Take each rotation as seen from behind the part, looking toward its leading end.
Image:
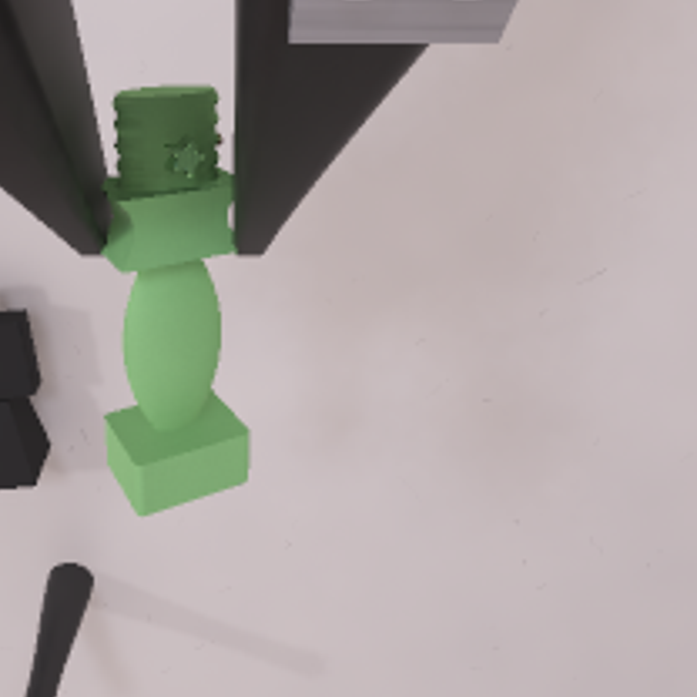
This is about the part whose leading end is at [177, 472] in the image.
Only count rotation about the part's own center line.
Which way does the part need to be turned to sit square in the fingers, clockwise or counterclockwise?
Clockwise
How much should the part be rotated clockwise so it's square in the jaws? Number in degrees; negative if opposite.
+27.2
